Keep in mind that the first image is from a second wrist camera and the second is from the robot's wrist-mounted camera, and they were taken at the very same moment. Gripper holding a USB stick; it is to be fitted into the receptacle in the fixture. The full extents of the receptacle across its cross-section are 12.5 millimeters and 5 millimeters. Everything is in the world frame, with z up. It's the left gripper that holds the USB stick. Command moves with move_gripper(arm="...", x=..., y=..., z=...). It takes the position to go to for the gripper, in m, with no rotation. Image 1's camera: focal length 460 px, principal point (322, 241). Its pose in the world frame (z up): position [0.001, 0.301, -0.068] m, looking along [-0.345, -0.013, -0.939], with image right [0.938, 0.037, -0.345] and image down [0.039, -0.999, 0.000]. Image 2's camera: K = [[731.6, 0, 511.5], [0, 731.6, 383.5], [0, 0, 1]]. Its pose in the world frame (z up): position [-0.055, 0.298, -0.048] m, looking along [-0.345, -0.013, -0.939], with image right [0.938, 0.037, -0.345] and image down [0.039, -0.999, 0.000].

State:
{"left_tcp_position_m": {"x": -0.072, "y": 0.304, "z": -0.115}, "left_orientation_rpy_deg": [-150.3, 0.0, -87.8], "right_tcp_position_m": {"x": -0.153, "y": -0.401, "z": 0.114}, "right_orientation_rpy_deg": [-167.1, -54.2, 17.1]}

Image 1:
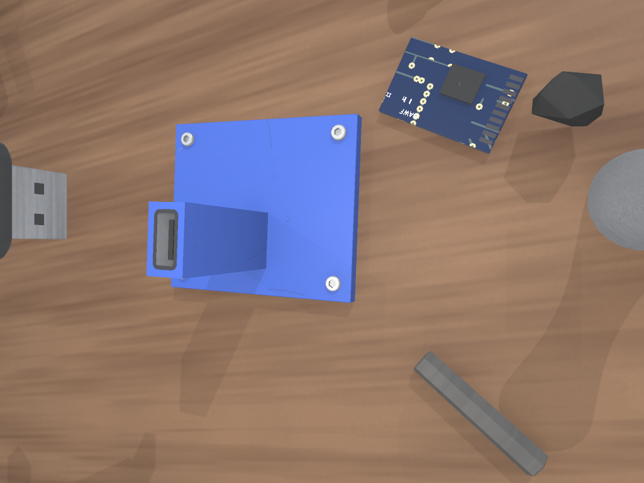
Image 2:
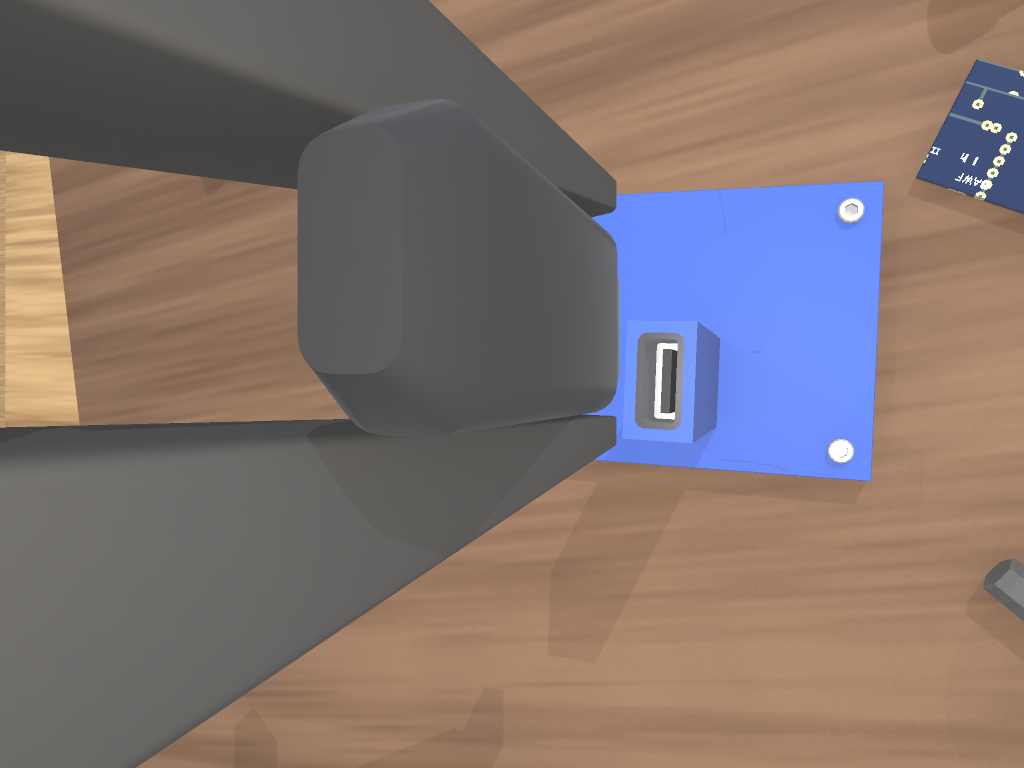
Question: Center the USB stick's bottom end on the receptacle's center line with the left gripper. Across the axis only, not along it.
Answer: move_gripper(arm="left", x=-0.069, y=0.298, z=-0.115)
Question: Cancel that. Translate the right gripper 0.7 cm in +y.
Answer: move_gripper(arm="right", x=-0.153, y=-0.394, z=0.114)
